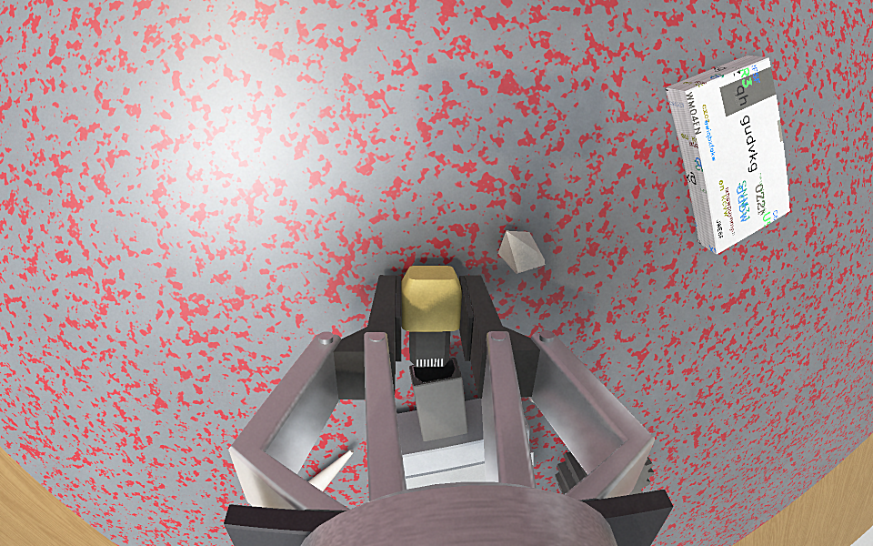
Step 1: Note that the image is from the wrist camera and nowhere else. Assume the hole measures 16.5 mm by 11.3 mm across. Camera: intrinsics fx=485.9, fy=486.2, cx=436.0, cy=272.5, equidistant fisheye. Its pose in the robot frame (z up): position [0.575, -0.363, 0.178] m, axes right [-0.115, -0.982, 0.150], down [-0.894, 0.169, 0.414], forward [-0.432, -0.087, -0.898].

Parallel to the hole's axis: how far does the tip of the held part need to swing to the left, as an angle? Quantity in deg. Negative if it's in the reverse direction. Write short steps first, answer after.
Tip at (429, 359)
30 mm back along its center line: (431, 293)
If it were straight, that would be at (419, 294)
The difference has a component of 11.6 px to the right
At about 2.69 px/mm, that's 11.6 / 2.69 = 4.3 mm
Its back end leans asin(4.3 / 30) = 8° that way, so its tip points to the left
=> -8
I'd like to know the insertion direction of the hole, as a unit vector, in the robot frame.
[-1.00, 0.00, 0.00]
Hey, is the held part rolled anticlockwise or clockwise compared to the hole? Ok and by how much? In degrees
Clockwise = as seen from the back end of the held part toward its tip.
Clockwise, 6 deg
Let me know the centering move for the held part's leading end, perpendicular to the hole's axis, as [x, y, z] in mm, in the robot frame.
[0.0, -1.4, 2.3]
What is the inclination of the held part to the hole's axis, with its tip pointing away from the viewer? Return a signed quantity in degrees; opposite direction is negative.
+1
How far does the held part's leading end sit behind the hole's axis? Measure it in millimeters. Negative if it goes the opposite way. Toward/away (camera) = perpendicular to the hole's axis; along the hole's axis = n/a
+2.3
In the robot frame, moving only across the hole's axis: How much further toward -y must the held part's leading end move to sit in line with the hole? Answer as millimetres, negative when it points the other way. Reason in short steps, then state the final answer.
Move to the right ≈ 1.5 mm, along [0.00, -1.00, 0.06]
Move away from the viewer ≈ -2.3 mm, along [0.00, -0.06, -1.00]
y: 1.5 × -1.0 + -2.3 × -0.06 = -1.4 mm
=> +1.4
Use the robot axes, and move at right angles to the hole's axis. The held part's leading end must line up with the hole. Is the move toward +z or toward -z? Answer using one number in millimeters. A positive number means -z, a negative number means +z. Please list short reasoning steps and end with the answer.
Move to the right ≈ 1.5 mm, along [0.00, -1.00, 0.06]
Move away from the viewer ≈ -2.3 mm, along [0.00, -0.06, -1.00]
z: 1.5 × 0.06 + -2.3 × -1.0 = 2.4 mm
=> -2.4
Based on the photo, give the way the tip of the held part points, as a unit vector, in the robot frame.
[-0.99, 0.14, -0.03]
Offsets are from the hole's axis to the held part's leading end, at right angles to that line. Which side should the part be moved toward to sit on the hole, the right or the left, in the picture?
right
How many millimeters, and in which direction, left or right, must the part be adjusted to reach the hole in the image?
1.5 mm, right
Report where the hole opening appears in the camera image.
(434, 371)
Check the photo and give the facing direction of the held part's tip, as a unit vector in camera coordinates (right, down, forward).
[-0.03, 0.90, 0.44]
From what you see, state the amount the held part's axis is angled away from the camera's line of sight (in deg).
54 deg
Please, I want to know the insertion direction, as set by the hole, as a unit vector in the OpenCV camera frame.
[0.12, 0.89, 0.43]
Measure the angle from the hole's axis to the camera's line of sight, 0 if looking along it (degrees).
53 deg
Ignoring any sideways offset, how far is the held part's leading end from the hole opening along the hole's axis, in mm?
4.7 mm
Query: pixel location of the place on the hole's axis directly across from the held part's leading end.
(433, 361)
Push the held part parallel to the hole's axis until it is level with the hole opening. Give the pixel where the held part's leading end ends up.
(430, 368)
